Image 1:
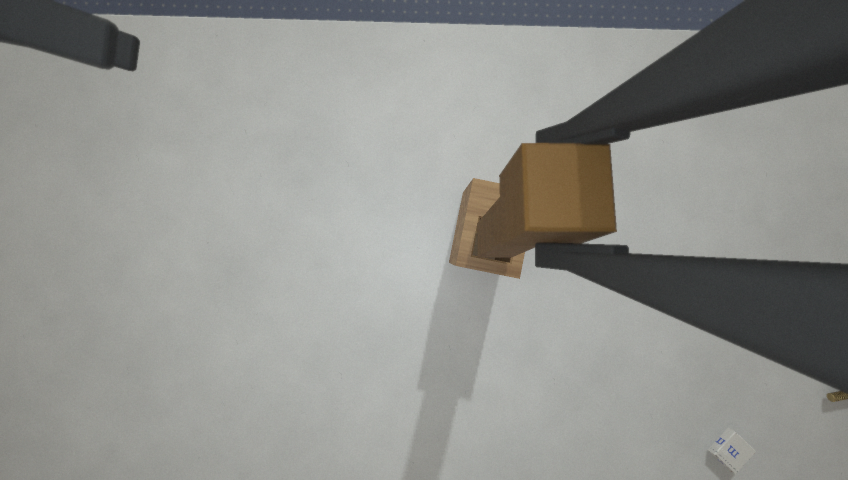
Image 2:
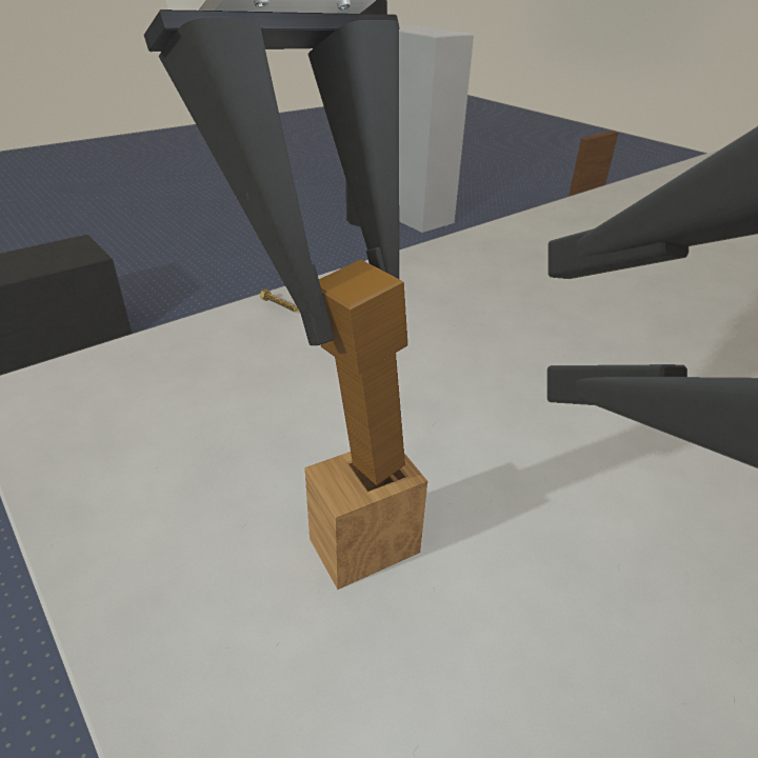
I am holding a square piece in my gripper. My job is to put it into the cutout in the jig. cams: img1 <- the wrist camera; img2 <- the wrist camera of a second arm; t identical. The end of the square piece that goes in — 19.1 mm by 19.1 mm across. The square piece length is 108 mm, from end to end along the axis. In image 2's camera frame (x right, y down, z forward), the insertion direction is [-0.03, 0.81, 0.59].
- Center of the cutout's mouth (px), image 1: (495, 240)
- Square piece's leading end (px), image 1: (494, 240)
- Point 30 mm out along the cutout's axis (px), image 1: (506, 238)
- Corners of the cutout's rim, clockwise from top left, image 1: (480, 217), (517, 225), (510, 262), (472, 255)
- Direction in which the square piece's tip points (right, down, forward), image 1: [-0.03, 0.16, 0.99]
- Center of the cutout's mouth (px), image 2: (377, 469)
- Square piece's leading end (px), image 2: (378, 465)
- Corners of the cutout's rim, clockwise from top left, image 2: (348, 462), (385, 449), (406, 475), (368, 490)
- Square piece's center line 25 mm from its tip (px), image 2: (374, 430)
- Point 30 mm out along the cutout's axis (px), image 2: (378, 424)
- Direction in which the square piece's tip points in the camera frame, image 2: [0.08, 0.77, 0.64]
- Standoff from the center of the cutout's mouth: 4 mm
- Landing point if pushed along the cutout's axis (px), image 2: (378, 470)
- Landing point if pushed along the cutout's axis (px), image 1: (493, 240)

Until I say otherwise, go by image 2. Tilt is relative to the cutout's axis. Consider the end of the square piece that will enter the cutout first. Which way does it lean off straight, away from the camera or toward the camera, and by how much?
Away from the camera, 4°

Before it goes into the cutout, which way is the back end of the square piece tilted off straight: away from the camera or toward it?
The back end is tilted 4° toward the camera.

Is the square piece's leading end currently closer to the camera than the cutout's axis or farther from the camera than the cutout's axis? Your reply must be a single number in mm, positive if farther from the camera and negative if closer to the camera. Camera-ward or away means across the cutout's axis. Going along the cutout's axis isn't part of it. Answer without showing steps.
-1

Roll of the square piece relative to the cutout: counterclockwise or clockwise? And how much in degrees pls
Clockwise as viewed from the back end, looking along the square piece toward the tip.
11 degrees counterclockwise

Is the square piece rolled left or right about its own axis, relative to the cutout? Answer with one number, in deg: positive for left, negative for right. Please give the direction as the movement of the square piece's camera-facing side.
-11

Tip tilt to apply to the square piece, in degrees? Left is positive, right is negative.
+6°
